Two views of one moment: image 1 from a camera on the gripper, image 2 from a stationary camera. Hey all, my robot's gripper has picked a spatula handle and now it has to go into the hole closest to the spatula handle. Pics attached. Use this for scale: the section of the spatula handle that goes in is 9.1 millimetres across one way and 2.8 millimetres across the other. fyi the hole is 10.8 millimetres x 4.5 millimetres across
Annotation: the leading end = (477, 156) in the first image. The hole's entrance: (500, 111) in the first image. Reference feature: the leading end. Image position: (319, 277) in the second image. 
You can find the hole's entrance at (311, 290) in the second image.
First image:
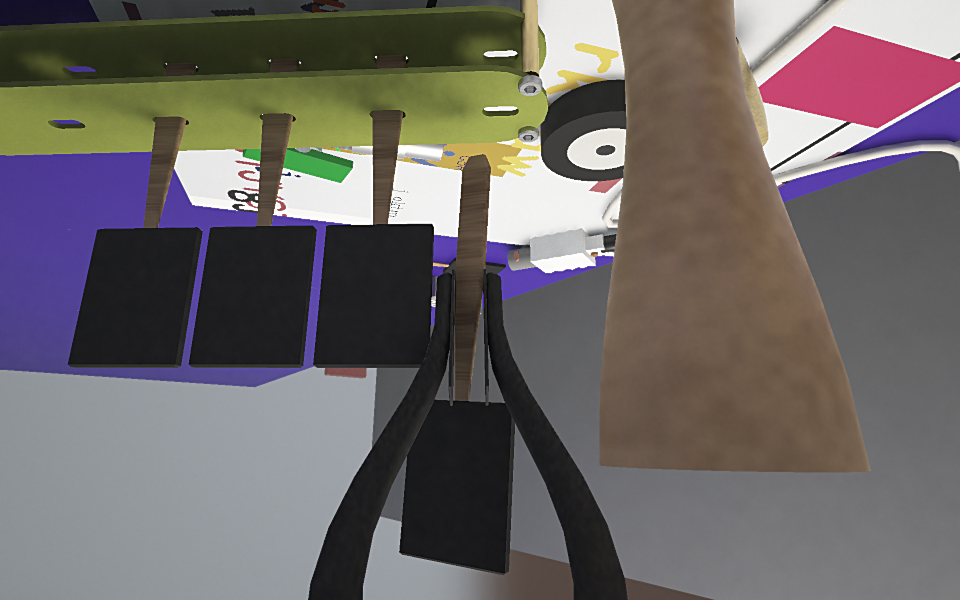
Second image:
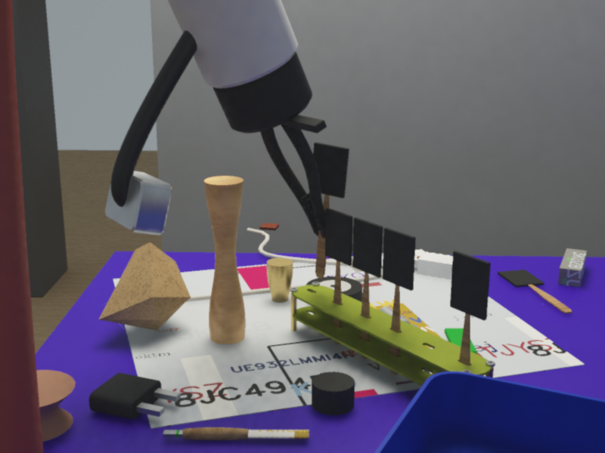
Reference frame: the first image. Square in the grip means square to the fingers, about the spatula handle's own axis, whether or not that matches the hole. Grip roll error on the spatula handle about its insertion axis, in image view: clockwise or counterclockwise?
counterclockwise
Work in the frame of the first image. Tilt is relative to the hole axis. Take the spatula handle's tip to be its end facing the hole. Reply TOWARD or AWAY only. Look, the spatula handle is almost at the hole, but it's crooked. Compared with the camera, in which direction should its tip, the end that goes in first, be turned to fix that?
AWAY
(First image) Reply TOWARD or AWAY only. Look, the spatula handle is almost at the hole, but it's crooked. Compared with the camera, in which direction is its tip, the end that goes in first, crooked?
TOWARD
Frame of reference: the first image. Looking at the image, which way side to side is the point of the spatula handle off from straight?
Right
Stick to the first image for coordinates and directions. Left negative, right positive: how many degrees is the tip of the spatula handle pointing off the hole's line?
3°
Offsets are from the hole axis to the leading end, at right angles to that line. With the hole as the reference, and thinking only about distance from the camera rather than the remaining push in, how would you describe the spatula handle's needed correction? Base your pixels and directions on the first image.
Closer to the camera
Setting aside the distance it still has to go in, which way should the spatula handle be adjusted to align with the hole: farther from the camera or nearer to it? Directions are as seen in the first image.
Nearer
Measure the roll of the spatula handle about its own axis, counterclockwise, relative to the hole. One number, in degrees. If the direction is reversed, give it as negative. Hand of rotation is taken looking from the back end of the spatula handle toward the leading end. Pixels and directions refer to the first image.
23
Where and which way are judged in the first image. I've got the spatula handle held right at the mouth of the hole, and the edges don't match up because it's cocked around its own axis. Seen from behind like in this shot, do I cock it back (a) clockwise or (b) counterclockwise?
a
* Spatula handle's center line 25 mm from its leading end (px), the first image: (472, 237)
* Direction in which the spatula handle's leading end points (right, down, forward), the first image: [0.06, -0.98, 0.21]
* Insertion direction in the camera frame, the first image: [0.01, -0.96, 0.27]
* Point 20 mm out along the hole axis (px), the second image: (311, 268)
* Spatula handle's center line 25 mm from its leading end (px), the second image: (322, 248)
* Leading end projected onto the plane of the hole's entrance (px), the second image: (319, 292)
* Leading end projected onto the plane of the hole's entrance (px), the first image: (477, 117)
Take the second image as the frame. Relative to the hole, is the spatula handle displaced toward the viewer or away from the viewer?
Toward the viewer
